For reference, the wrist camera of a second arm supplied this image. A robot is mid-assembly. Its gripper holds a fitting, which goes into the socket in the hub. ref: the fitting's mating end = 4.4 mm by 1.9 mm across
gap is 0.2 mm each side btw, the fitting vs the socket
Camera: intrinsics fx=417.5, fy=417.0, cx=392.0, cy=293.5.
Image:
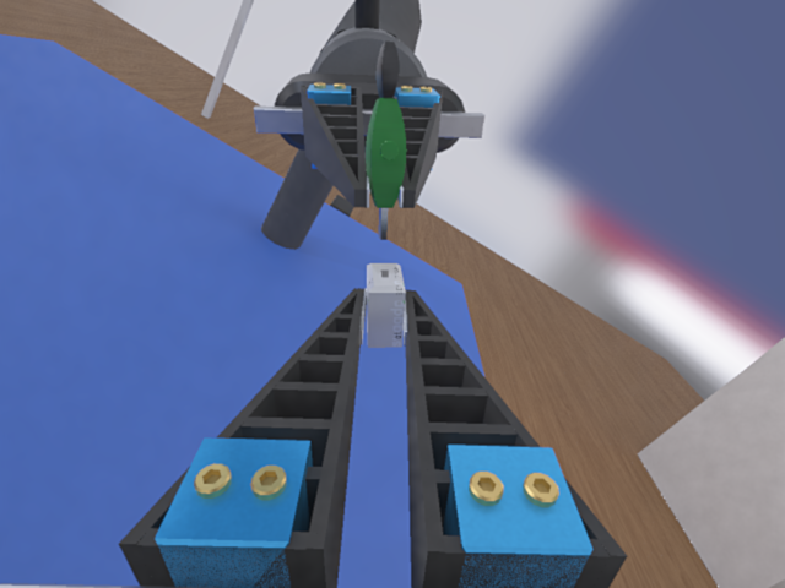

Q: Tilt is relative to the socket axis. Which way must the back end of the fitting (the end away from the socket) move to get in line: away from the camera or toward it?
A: Toward it
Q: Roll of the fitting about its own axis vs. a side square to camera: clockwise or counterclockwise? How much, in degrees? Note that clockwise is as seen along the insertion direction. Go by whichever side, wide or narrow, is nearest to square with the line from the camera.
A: Unclear from this view: somewhere between 13 degrees clockwise and 25 degrees counterclockwise. A closer look or another angle would help.
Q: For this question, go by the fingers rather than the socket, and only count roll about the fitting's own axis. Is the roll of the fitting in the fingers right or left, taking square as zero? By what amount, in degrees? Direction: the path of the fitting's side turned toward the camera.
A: Can't tell exactly from this view: probably between 10 degrees left and 29 degrees right. I'd look again from closer, or from another side.
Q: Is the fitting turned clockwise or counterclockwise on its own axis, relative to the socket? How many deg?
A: Can't tell exactly from this view: probably between 15 degrees clockwise and 24 degrees counterclockwise. I'd look again from closer, or from another side.
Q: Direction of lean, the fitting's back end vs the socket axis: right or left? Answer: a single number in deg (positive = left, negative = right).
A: 0
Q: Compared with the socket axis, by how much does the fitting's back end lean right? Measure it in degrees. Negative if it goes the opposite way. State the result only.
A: 0
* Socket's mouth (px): (385,273)
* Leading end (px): (382,238)
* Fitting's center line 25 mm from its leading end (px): (385,149)
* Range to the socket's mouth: 12.9 cm
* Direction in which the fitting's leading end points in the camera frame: [-0.04, 0.94, 0.34]
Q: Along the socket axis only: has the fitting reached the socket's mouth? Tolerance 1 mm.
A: No
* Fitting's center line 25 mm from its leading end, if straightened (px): (385,152)
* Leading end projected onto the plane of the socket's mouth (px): (381,270)
